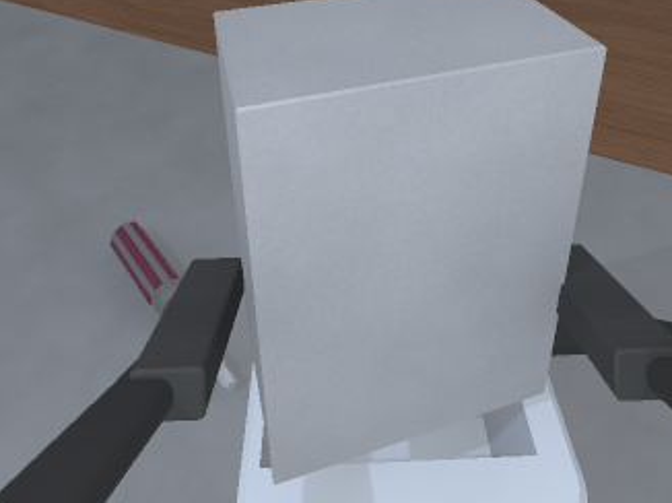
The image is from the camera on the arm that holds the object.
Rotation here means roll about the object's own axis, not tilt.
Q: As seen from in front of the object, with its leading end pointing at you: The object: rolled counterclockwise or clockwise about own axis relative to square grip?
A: Clockwise

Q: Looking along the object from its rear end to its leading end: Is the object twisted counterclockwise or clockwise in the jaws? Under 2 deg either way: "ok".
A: Counterclockwise
